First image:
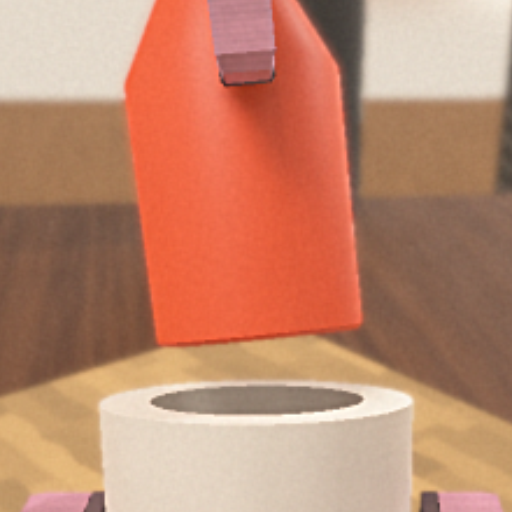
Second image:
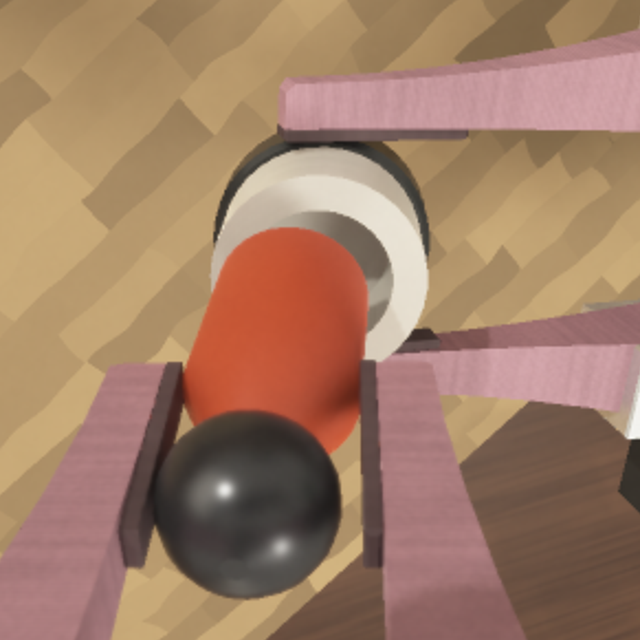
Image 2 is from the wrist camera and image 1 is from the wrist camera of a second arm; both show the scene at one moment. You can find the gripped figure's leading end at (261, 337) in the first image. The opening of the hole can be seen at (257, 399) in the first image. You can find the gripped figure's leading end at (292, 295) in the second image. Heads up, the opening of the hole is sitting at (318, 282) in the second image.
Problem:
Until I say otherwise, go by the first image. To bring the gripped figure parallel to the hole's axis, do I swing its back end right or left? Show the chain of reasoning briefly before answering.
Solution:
Leading end at (261, 337)
20 mm back along its center line: (236, 124)
If it were straight, that would be at (256, 122)
The difference has a component of 19.7 px left
At about 10.67 px/mm, that's 19.7 / 10.67 = 1.8 mm
Its back end leans asin(1.8 / 20) = 5° that way, so its leading end points right
Final answer: Right
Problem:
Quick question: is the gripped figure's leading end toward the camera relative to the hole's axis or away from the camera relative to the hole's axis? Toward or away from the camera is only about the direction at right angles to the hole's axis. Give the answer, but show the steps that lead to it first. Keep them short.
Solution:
The first image: leading end at (261, 337), hole at (257, 399)
The second image: leading end at (292, 295), hole at (318, 282)
Let g be the gap along the axis, d the offset away from the first image's camera, and s the offset to the right in the first image
s ≈ 0.4 mm
In the first image it looks 6.0 mm out along the axis: 0.99 g + 0.14 d = 6.0
In the second image it looks -3.3 mm across the axis (right is positive): -1.0 d - 0.09 s = -3.3
Solving: g = 5.6 mm, d = 3.3 mm
Final answer: Away
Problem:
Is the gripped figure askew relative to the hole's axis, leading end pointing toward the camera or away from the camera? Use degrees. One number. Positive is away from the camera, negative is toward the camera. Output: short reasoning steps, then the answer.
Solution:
Leading end at (261, 337)
20 mm back along its center line: (236, 124)
If it were straight, that would be at (256, 122)
The difference has a component of 1.5 px away from the camera
At about 1.31 px/mm, that's 1.5 / 1.31 = 1.1 mm
Its back end leans asin(1.1 / 20) = 3° that way, so its leading end points toward the camera
Final answer: -3
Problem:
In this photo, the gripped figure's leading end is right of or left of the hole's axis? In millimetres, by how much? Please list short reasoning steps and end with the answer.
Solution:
Leading end at (261, 337), hole at (257, 399)
Gap along the axis ≈ 5.6 mm
Pushed straight in, it lands at (262, 394)
Its miss has a component of 4.5 px right
Scale that way ≈ 10.19 px/mm
Offset = 4.5 / 10.19 = 0.4 mm
Final answer: Right, 0.4 mm
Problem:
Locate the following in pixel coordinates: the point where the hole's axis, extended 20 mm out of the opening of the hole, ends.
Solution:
(253, 182)
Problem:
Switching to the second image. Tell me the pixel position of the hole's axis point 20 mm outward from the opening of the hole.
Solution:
(314, 345)
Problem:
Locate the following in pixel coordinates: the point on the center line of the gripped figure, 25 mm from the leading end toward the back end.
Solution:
(270, 402)
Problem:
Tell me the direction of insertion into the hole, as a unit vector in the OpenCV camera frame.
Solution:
[0.02, -0.47, 0.88]
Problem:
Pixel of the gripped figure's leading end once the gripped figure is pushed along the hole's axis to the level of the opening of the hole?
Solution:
(294, 280)
